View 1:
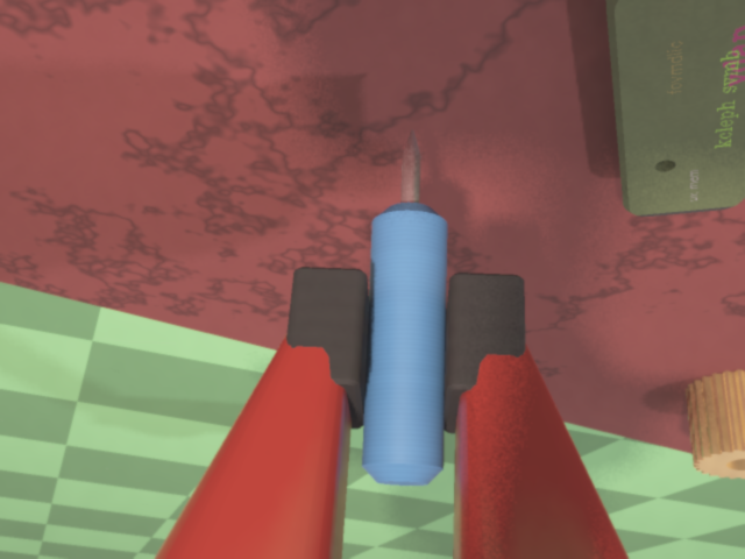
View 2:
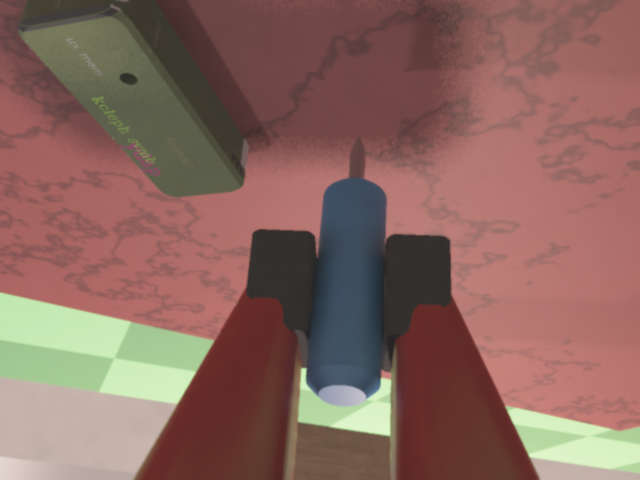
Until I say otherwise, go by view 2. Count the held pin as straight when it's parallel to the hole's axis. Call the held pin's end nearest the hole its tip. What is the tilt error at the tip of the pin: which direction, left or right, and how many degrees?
Right, 3°
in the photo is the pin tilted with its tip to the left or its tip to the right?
right
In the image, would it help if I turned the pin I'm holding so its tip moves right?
No
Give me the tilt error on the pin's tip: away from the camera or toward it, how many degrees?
Away from the camera, 10°
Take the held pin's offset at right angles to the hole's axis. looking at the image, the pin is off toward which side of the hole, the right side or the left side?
the right side
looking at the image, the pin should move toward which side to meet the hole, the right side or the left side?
the left side
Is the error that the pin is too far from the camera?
Yes
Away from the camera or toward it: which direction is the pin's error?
Away from the camera.
